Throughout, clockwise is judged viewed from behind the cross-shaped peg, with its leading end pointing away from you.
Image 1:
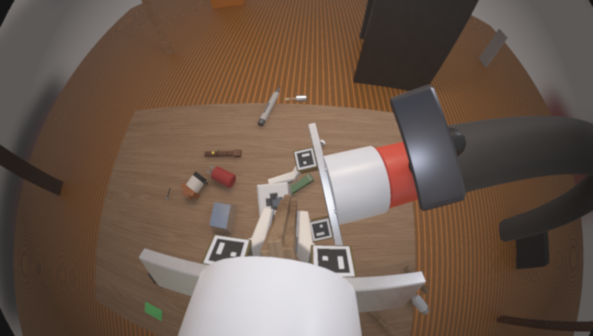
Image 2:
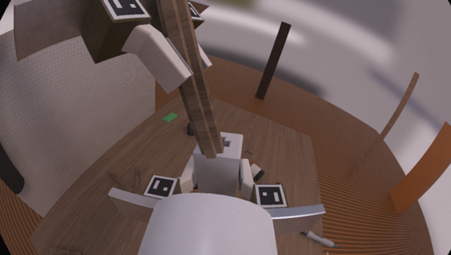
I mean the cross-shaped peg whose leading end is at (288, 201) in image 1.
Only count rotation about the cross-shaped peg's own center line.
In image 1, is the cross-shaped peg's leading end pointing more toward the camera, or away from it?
Away

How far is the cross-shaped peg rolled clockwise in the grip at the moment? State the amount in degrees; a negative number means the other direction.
-13

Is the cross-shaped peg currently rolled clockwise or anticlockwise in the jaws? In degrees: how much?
Anticlockwise, 13 deg
